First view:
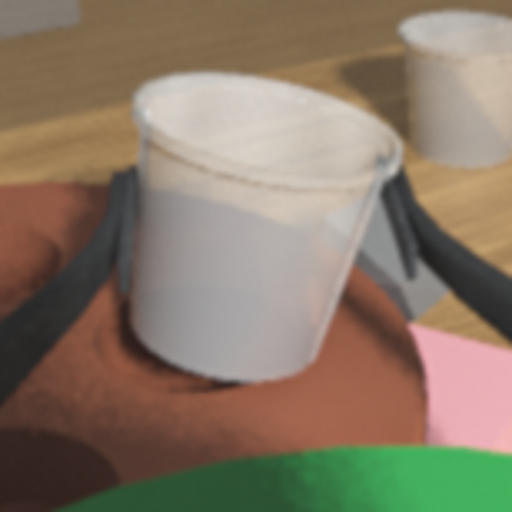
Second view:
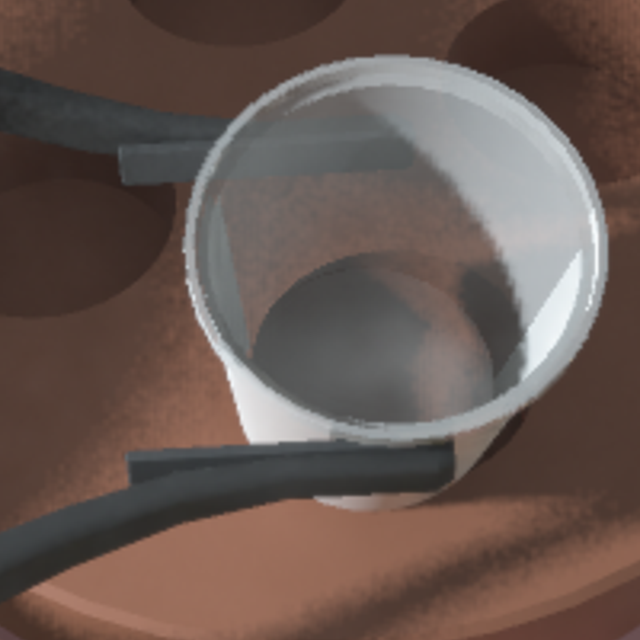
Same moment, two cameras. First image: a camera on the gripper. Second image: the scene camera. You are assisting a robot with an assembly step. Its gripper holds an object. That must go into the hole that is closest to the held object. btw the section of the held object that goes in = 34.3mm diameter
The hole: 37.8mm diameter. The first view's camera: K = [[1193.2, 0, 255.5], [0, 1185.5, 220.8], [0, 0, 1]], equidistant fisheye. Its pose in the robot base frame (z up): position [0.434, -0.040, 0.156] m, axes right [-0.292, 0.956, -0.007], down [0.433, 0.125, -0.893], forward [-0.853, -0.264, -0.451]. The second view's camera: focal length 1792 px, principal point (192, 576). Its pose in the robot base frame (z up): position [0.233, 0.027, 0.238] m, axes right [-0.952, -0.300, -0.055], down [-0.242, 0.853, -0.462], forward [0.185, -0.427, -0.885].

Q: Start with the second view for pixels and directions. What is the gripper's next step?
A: Tilt the object's rear end 3.1° left and 11.1° farther from the camera, pivoting on its bottom. Shift the object 3.2 mm right and 6.0 mm farther from the camera. Then guide it straight in.
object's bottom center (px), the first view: (225, 328)
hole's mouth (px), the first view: (195, 335)
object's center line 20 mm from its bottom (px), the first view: (245, 230)
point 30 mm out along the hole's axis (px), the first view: (190, 188)
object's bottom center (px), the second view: (367, 385)
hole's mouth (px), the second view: (393, 364)
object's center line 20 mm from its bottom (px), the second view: (380, 320)
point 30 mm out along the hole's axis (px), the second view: (405, 220)
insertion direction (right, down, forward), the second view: [0.05, 0.46, 0.89]
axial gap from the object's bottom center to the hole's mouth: 3.8 mm
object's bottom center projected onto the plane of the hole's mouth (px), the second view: (366, 401)
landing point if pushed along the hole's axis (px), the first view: (225, 345)
